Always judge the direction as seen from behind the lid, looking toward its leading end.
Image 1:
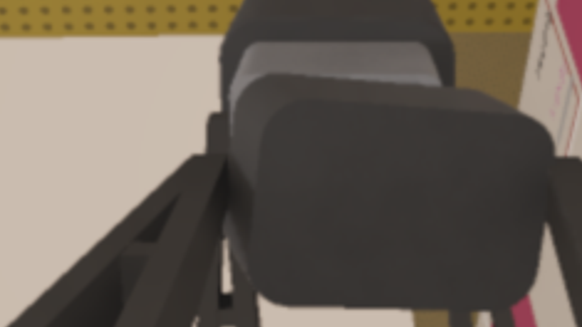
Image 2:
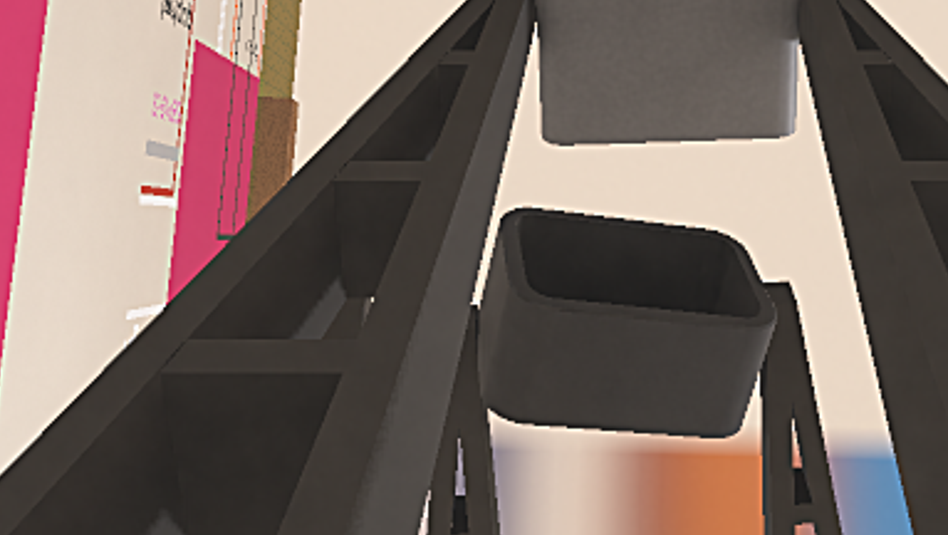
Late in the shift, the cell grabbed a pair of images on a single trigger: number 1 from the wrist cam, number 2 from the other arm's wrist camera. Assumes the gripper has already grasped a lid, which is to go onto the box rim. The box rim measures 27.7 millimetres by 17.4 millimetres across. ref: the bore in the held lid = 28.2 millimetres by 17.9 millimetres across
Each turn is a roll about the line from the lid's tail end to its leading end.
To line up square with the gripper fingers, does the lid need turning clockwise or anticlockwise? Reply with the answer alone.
anticlockwise
